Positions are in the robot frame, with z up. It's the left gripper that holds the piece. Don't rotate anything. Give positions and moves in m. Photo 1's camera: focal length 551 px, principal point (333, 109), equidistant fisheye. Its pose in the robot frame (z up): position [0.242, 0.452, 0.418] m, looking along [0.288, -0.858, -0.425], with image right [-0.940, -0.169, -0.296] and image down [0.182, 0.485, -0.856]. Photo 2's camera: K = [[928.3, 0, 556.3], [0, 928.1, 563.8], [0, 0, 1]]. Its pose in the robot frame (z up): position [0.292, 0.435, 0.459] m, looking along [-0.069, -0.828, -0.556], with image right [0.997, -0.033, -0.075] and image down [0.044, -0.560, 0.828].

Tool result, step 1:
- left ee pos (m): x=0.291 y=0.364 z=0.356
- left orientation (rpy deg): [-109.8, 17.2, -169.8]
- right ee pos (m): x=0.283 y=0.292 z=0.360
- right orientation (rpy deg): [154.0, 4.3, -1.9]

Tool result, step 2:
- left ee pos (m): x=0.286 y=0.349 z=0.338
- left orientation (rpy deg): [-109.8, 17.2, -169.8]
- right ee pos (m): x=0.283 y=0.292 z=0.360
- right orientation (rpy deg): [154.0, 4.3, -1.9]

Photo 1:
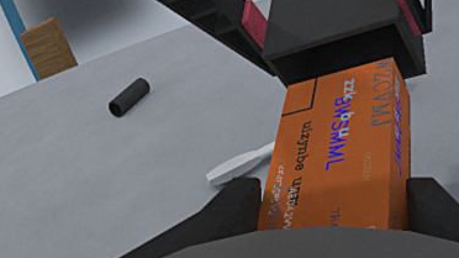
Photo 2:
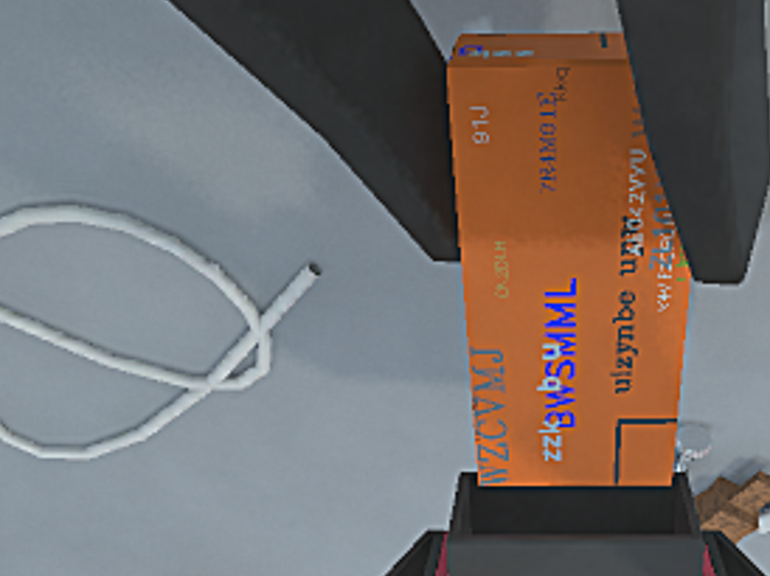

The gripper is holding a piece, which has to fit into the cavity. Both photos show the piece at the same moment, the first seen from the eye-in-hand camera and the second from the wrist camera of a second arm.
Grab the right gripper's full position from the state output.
x=0.283 y=0.292 z=0.360
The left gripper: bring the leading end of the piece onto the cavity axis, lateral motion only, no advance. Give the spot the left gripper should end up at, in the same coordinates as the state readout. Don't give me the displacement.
x=0.286 y=0.350 z=0.341
